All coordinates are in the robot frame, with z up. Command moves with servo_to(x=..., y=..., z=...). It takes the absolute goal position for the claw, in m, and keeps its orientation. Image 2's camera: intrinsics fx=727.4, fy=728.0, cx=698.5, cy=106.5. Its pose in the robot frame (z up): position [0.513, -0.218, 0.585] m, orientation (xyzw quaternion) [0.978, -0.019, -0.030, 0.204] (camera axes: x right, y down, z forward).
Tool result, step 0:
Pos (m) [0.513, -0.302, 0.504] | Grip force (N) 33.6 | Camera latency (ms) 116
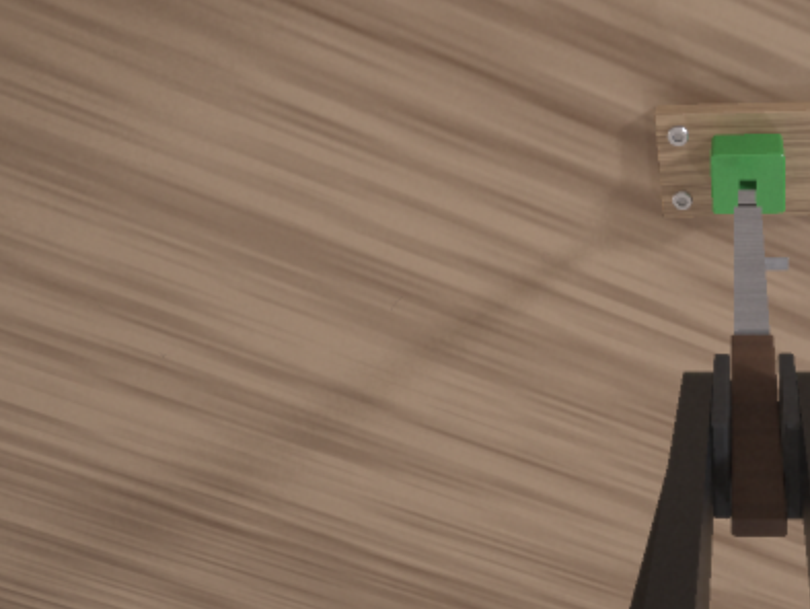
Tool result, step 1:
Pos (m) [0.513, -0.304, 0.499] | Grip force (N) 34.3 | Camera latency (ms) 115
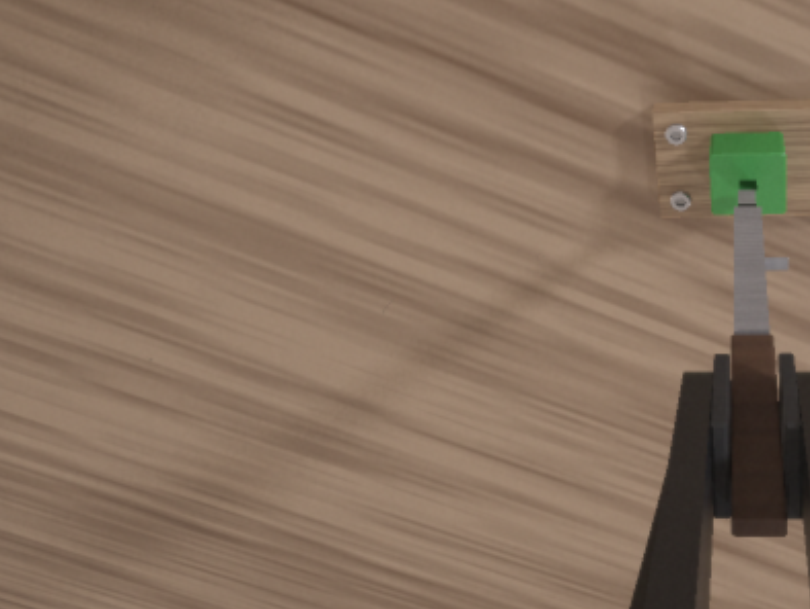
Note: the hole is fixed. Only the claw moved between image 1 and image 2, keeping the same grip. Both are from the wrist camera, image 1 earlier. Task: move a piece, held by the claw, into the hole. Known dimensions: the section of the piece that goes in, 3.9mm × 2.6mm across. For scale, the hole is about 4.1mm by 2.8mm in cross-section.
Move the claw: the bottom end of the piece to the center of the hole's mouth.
servo_to(x=0.513, y=-0.303, z=0.497)
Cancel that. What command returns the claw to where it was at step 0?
servo_to(x=0.513, y=-0.302, z=0.504)
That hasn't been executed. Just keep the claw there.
servo_to(x=0.513, y=-0.304, z=0.499)
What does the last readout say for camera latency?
115 ms
